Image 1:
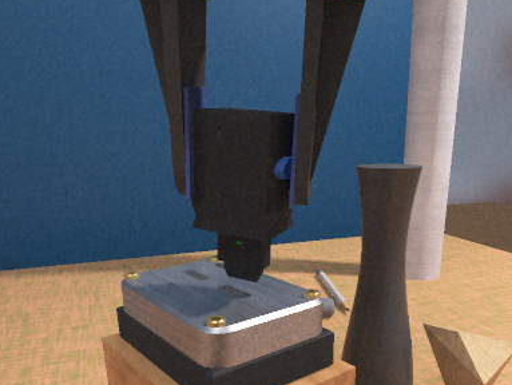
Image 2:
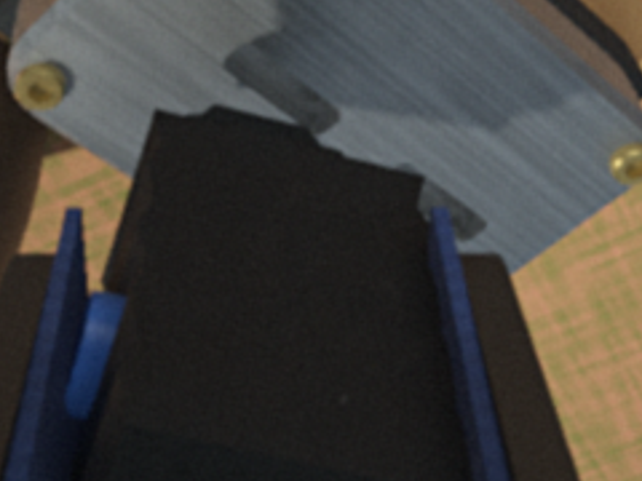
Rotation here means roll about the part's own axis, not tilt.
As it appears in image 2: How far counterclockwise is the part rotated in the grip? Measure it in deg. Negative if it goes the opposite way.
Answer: -17.0
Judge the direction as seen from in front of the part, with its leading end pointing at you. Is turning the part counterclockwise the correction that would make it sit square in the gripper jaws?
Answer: no
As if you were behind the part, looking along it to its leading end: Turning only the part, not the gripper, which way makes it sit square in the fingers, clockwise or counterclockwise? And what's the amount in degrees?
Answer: counterclockwise, 17.0°
